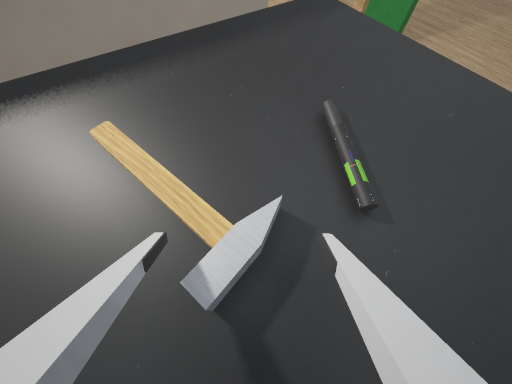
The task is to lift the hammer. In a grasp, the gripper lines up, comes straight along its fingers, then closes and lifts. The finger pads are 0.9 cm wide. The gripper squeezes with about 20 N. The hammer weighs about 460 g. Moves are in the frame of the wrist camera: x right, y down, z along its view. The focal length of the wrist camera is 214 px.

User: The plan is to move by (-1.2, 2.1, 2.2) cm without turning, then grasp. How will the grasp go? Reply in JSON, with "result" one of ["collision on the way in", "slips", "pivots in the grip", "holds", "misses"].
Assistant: {"result": "holds"}

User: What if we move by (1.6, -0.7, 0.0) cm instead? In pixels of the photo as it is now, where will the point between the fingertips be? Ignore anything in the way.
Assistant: (265, 227)

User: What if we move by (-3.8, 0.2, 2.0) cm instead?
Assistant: (197, 234)

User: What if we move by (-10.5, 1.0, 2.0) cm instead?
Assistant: (113, 244)

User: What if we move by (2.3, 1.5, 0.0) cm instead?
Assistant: (276, 259)
